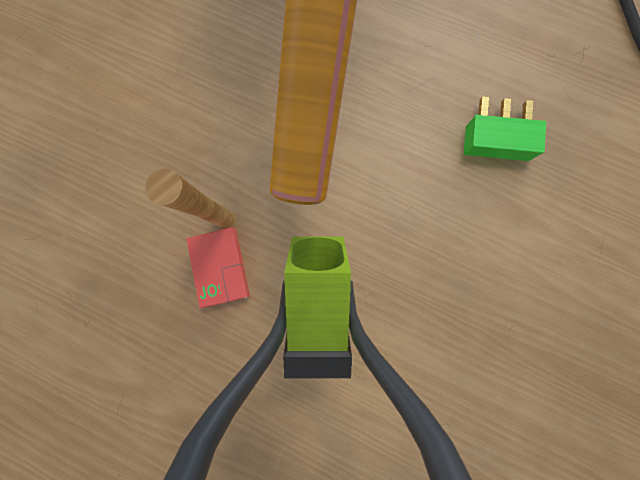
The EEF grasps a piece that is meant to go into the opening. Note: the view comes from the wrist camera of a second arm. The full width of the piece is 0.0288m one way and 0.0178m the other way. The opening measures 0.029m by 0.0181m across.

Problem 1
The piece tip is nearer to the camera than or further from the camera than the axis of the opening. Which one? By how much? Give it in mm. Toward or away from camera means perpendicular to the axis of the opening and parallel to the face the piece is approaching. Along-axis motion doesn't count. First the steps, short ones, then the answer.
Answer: Tip at [298, 193], opening at [317, 252]
Gap along the axis ≈ 21.0 mm
Pushed straight in, it lands at [300, 252]
Its miss has a component of 0.4 px further from the camera
Scale that way ≈ 1.14 px/mm
Offset = 0.4 / 1.14 = 0.4 mm
Answer: further, 0.4 mm

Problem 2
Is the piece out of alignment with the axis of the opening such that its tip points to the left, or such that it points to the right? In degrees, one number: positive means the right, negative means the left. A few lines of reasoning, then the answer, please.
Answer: Tip at [298, 193]
50 mm back along its center line: [321, 11]
If it were straight, that would be at [294, 9]
The difference has a component of 26.4 px to the right
At about 3.73 px/mm, that's 26.4 / 3.73 = 7.1 mm
Its rear end leans asin(7.1 / 50) = 8° that way, so its tip points to the left
Answer: -8

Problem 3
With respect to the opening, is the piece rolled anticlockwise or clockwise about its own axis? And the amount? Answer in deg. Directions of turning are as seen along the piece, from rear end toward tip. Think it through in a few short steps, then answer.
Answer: Across its tip, its midline runs from [275, 189] to [322, 196]
Matched to the opening, that would run from [275, 190] to [322, 196]
So it's rolled about 1° clockwise
Answer: clockwise, 1°
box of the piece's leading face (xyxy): [273, 184, 322, 204]
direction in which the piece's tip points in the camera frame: [-0.14, 0.91, 0.38]
